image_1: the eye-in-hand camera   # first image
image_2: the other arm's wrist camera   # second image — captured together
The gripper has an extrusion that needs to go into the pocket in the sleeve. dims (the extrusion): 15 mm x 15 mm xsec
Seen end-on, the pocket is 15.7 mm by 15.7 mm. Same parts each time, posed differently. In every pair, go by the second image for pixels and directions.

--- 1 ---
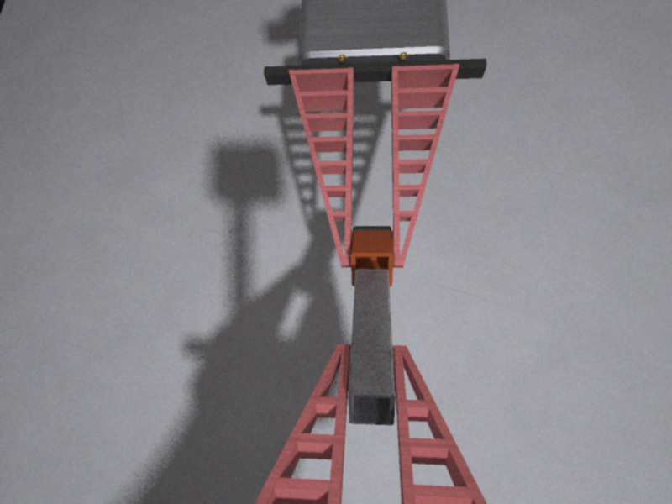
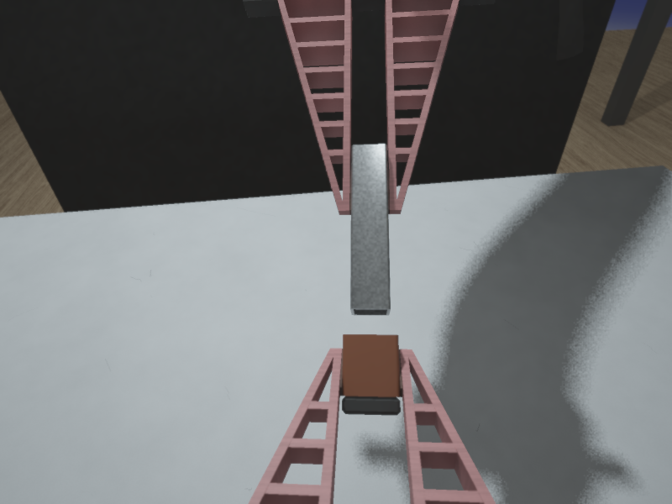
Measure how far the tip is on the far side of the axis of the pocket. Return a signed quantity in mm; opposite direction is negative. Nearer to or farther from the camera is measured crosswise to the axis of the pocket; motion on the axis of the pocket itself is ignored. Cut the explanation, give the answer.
0.0
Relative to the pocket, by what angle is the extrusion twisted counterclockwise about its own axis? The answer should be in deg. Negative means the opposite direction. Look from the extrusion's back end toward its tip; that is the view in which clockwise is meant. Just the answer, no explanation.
0
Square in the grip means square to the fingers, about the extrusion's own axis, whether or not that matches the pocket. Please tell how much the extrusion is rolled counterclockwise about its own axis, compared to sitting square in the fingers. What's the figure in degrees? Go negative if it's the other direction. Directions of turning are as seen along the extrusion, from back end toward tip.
0
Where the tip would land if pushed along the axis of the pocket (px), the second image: [370, 337]
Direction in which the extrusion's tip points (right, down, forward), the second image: [-0.02, 0.95, -0.30]
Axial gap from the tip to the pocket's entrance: 9.7 mm

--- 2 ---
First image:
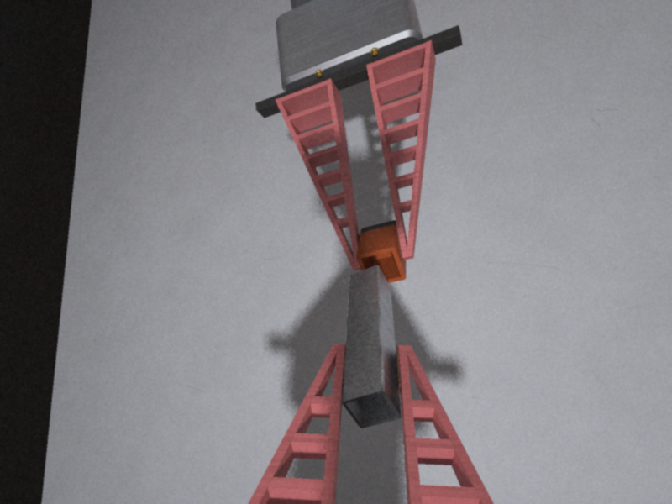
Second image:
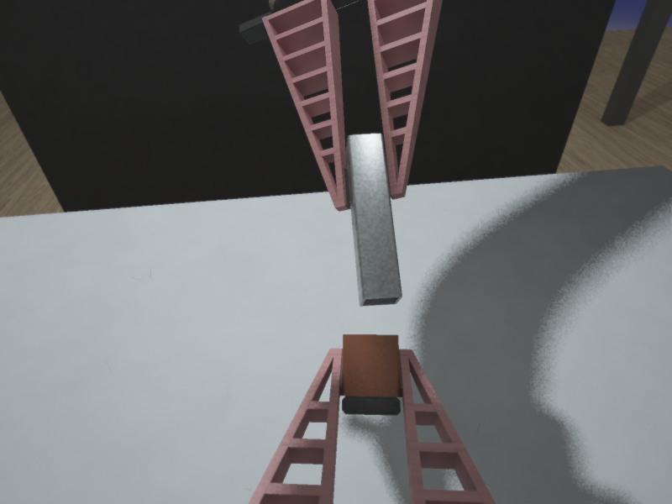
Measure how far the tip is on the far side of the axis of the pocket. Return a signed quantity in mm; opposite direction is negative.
-2.4
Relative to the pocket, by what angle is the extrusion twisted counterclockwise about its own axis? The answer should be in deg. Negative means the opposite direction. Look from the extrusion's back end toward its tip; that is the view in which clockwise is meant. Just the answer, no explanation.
6
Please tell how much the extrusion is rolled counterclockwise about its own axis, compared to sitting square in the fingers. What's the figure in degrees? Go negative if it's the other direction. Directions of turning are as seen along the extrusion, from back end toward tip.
25
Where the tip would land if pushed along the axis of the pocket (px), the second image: [380, 336]
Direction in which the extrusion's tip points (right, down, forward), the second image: [0.07, 0.95, -0.31]
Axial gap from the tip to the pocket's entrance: 13.4 mm

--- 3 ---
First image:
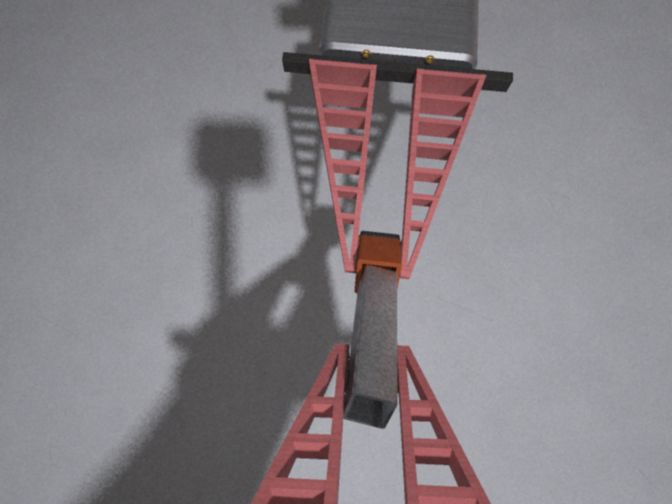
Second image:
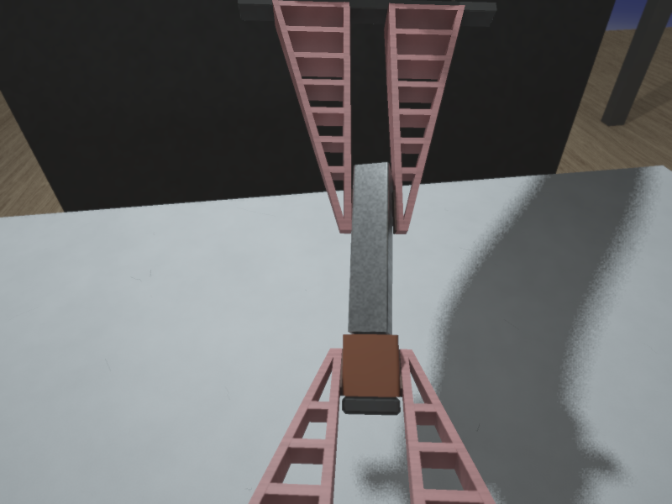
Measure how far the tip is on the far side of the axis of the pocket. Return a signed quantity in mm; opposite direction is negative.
0.1
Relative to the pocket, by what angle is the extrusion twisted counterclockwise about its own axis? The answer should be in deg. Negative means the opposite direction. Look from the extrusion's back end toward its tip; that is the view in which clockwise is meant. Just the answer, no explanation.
-10
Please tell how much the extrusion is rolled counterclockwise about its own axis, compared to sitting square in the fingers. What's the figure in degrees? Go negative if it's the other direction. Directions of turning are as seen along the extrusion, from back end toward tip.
-16
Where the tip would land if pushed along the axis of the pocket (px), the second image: [370, 337]
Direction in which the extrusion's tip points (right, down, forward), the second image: [-0.05, 0.95, -0.32]
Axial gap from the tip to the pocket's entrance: 1.2 mm

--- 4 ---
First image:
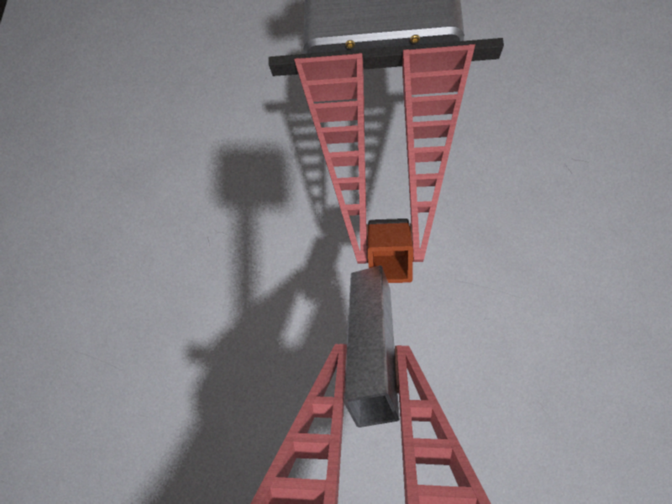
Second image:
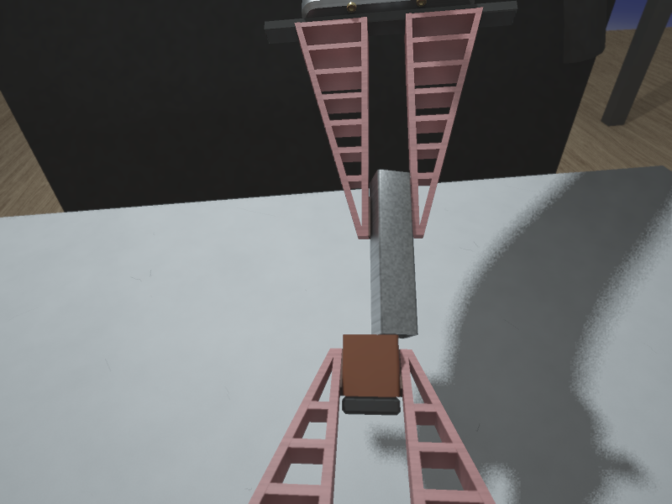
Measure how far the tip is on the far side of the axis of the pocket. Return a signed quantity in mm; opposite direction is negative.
8.0
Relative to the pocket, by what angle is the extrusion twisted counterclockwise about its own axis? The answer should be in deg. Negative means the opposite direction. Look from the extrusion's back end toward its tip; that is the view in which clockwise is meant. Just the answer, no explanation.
16
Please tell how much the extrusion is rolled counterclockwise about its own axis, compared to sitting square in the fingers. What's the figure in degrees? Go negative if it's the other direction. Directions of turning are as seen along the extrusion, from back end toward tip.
18
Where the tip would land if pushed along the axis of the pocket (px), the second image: [394, 339]
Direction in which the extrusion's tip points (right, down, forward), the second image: [-0.01, 0.95, -0.31]
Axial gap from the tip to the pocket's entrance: 1.5 mm

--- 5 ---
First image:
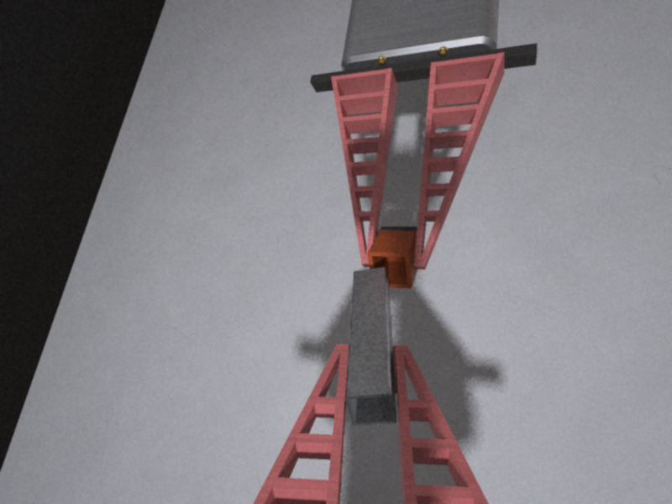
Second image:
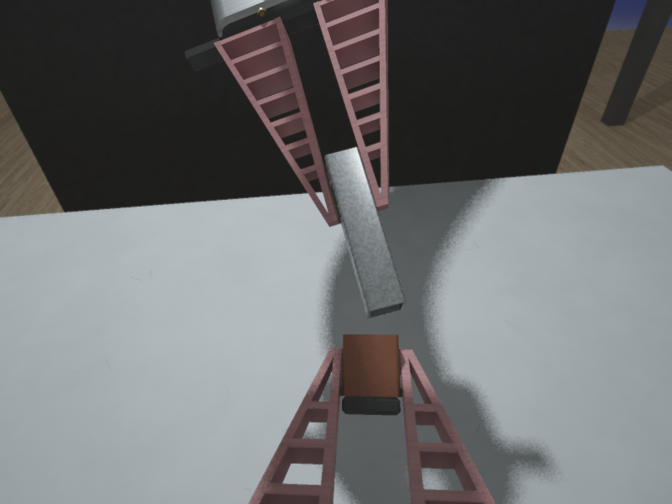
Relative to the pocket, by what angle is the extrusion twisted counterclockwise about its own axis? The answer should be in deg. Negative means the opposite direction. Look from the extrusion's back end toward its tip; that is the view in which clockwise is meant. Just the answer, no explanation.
1
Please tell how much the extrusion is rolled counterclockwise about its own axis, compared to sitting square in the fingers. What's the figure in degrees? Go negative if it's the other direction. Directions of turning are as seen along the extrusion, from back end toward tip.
9
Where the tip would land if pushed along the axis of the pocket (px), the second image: [386, 337]
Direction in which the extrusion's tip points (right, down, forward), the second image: [0.24, 0.91, -0.34]
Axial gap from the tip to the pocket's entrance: 10.3 mm
